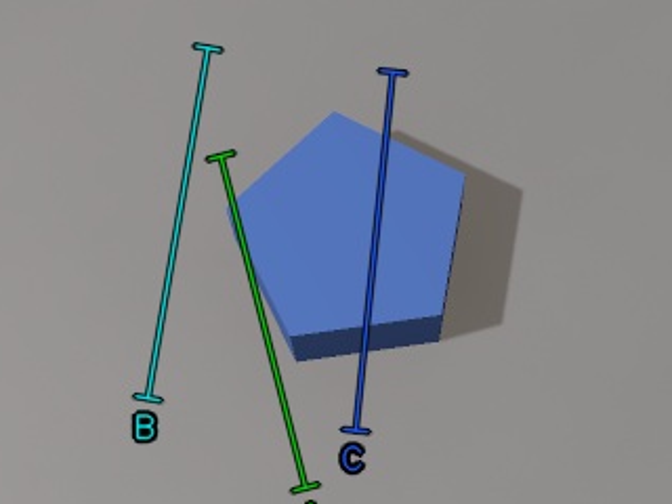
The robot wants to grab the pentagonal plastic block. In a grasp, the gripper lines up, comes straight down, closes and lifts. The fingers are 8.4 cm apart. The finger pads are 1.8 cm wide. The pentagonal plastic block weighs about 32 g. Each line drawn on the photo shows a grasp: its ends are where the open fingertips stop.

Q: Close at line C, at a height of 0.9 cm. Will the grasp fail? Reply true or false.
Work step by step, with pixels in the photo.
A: Open fingertips: (355, 430) and (392, 72)
Way in: clear.
The fingers overlap it by 1.1 cm from their tips.
Width at the pads: 4.9 cm
Once gripped, the pads press on it about 20° from head-on.
Weight: about 32 g
Center of mass: (352, 243), 0.5 cm horizontally from the middle of where it's gripped
The pads can hold that.
Answer: false
